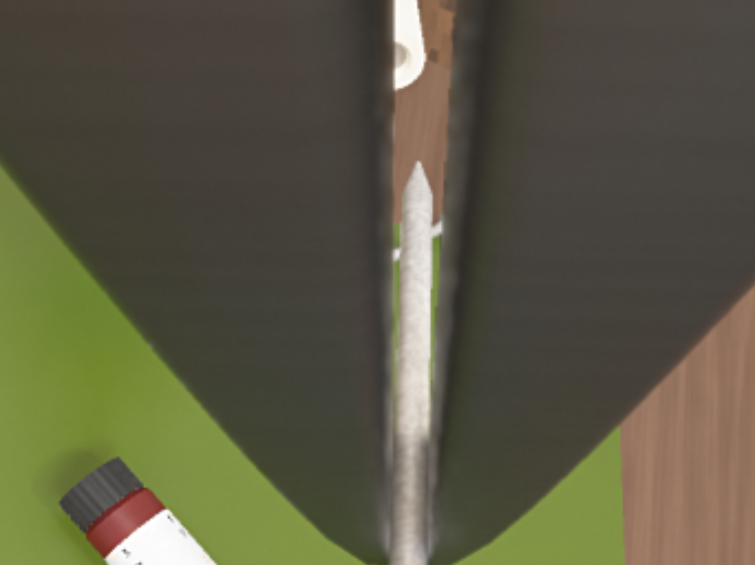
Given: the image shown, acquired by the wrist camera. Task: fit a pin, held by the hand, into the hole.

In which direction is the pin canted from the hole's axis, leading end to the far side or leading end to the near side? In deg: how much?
1° to the far side

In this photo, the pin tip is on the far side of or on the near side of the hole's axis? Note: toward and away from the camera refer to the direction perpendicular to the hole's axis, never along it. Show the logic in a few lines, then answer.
Leading end at [418, 162], hole at [390, 60]
Gap along the axis ≈ 14.6 mm
Pushed straight in, it lands at [409, 96]
Its miss has a component of 38.7 px to the far side
Scale that way ≈ 5.32 px/mm
Offset = 38.7 / 5.32 = 7.3 mm
Answer: far side

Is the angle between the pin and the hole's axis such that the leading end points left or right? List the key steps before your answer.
Leading end at [418, 162]
50 mm back along its center line: [411, 439]
If it were straight, that would be at [455, 438]
The difference has a component of 44.1 px left
At about 7.45 px/mm, that's 44.1 / 7.45 = 5.9 mm
Its rear end leans asin(5.9 / 50) = 7° that way, so its leading end points right
Answer: right
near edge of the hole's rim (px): [388, 46]
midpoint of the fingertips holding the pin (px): [409, 515]
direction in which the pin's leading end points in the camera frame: [0.02, -0.91, 0.42]
